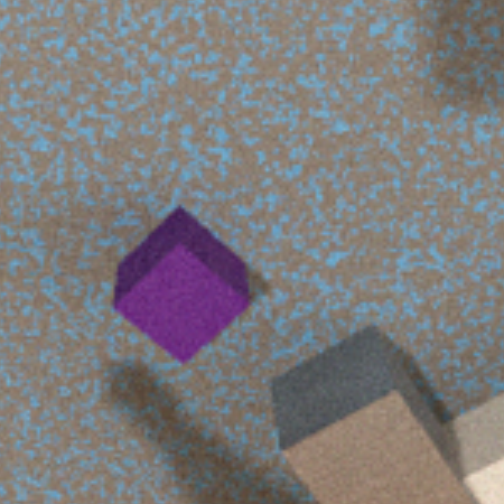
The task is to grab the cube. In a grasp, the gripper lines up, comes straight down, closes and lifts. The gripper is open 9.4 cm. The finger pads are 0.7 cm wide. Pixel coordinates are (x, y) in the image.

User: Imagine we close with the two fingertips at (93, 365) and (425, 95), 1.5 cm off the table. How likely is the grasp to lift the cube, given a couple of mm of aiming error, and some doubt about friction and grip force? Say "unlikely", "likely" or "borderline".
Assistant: likely
